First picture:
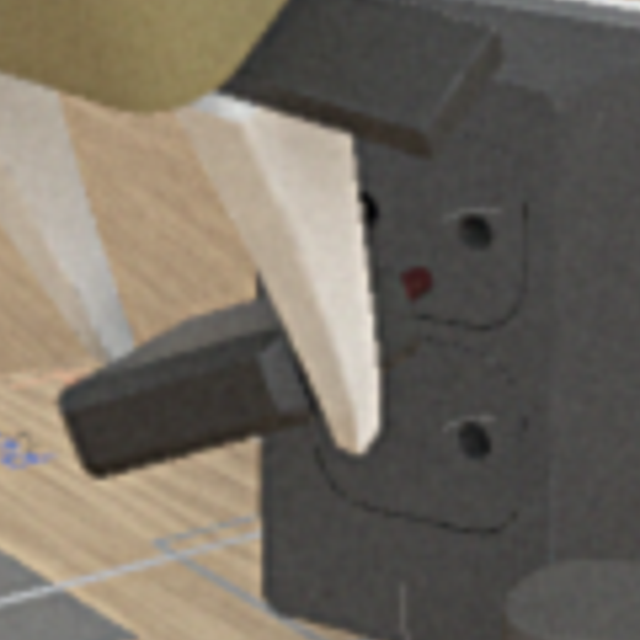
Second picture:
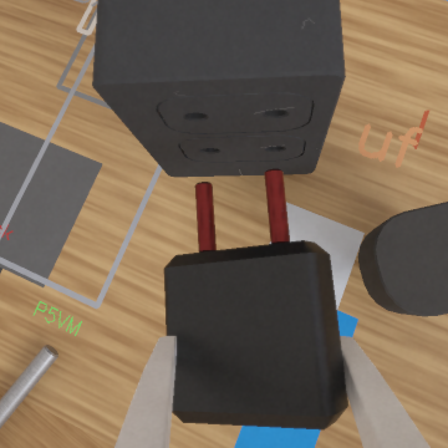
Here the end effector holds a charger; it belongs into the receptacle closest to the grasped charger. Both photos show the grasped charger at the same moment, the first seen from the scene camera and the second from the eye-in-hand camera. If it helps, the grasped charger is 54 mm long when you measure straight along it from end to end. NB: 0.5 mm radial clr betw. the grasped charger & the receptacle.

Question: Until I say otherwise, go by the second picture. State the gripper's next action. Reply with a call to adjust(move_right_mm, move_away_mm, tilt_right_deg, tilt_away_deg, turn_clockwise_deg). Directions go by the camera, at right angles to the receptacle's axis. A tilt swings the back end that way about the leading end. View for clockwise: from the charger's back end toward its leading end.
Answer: adjust(-0.2, -7.1, -4, 0, 23)
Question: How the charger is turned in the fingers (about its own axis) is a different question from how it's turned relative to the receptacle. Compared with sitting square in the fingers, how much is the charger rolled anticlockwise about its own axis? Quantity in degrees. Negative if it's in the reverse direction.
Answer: +30
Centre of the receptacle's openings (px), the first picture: [417, 222]
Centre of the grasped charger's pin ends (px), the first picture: [366, 295]
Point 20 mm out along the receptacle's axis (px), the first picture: [342, 260]
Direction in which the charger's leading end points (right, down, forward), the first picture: [0.46, -0.36, 0.81]
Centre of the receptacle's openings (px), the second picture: [235, 115]
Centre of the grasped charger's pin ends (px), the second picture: [237, 177]
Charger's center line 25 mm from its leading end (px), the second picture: [245, 283]
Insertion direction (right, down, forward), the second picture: [0.00, -0.96, 0.29]
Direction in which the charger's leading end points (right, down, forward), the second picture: [-0.06, -0.95, 0.29]
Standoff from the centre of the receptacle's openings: 13.3 mm
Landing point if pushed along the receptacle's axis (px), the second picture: [236, 124]
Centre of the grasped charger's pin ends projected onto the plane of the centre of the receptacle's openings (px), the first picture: [416, 269]
